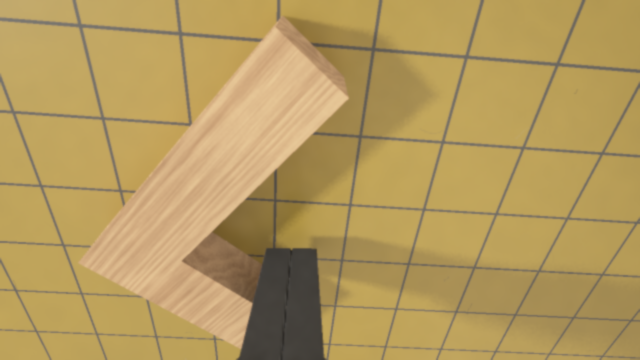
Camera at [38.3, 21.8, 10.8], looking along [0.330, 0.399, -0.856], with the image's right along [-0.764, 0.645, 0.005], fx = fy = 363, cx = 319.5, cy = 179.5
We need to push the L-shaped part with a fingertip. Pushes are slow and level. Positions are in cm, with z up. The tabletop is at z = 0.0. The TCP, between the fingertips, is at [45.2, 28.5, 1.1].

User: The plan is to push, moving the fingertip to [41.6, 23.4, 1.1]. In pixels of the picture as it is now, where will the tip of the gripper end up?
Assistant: [263, 102]

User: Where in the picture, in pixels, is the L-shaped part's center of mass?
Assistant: [209, 213]

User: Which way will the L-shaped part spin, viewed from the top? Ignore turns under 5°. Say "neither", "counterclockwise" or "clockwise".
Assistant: counterclockwise

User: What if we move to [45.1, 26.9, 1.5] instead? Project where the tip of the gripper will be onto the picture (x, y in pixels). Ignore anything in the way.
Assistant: [261, 247]
